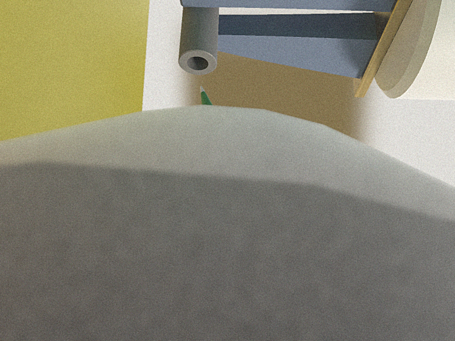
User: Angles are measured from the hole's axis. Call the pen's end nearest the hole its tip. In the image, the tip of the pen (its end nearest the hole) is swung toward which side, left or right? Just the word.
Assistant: left

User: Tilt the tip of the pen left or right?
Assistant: Right

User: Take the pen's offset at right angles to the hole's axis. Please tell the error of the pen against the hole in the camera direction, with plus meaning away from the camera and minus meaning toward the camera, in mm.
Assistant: +1.3 mm

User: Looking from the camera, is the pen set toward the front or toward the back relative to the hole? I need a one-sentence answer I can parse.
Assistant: It is set toward the back.

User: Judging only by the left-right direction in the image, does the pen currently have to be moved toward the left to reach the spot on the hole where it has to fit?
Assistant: Yes

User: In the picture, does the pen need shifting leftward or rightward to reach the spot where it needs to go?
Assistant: It needs shifting leftward.
